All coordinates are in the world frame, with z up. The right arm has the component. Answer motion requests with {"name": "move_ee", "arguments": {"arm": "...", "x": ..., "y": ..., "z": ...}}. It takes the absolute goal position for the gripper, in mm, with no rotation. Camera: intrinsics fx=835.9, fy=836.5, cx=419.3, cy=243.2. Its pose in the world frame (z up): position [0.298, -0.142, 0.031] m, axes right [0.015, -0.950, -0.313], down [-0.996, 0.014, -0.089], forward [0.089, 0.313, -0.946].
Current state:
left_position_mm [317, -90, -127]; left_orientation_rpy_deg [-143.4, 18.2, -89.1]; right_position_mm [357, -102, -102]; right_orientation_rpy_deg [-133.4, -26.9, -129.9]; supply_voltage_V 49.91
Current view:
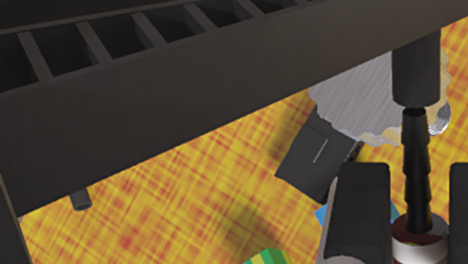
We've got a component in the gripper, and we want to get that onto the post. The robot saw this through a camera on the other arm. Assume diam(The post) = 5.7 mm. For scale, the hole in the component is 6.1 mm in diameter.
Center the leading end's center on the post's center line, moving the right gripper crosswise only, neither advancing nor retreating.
{"name": "move_ee", "arguments": {"arm": "right", "x": 356, "y": -102, "z": -101}}

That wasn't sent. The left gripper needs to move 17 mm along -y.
{"name": "move_ee", "arguments": {"arm": "left", "x": 317, "y": -107, "z": -127}}
